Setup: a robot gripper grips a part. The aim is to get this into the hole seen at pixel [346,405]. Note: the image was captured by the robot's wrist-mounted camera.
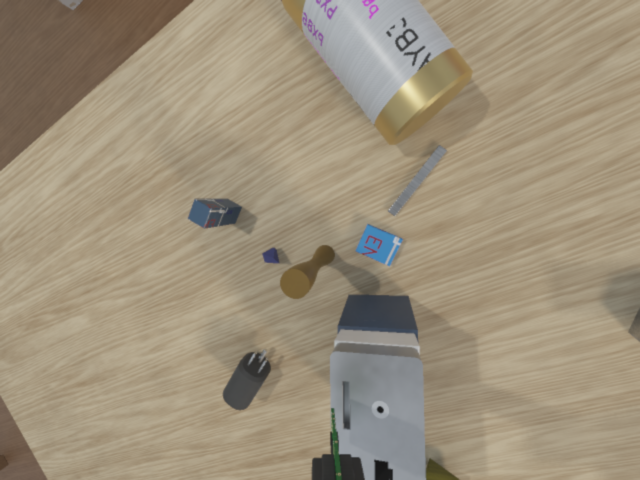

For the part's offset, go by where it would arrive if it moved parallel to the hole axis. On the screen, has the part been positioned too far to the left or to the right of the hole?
It has been positioned too far to the left.
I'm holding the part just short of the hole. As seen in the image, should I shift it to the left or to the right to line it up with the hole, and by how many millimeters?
To the right, 3 mm
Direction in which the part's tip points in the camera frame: [0.00, 0.01, 1.00]
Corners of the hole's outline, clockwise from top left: (342, 381), (349, 382), (350, 429), (343, 428)
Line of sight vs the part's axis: 34°
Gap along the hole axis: 15 mm
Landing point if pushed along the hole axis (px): (337, 414)
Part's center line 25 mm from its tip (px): (336, 472)
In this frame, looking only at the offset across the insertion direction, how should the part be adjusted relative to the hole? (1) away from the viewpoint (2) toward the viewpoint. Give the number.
2
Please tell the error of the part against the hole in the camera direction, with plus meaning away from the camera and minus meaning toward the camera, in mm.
+6 mm
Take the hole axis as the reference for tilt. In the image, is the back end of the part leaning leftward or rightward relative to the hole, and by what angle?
Rightward, 14°
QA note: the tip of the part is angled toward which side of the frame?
Left
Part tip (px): (332, 431)
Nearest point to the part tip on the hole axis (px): (342, 421)
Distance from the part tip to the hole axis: 7 mm
